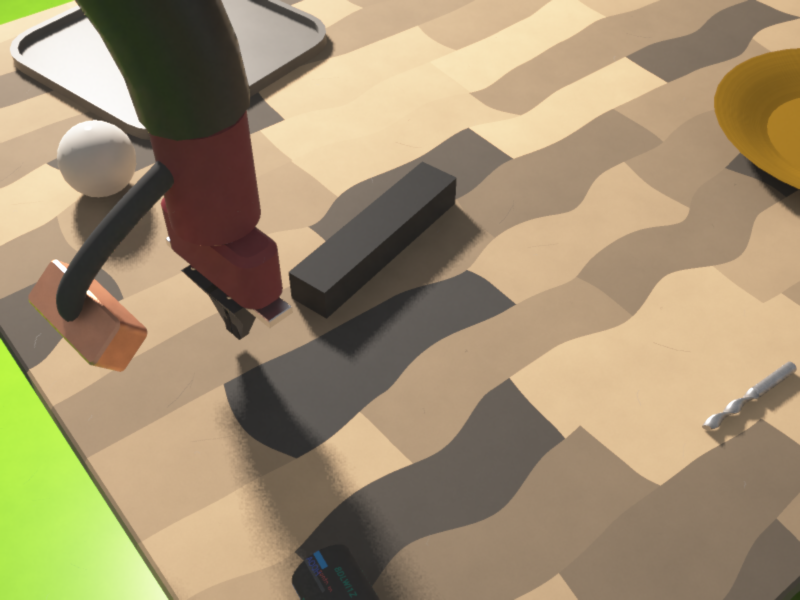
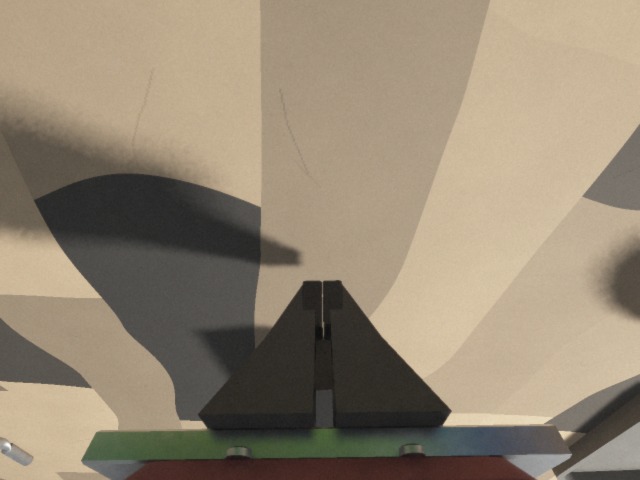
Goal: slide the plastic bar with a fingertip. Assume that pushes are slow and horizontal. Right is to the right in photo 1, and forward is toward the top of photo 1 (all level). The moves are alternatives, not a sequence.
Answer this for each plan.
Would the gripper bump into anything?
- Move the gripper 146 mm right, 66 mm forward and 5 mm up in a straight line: Yes
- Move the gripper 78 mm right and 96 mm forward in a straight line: Yes
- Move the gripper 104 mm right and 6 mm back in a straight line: No
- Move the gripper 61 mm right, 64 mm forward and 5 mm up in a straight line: Yes
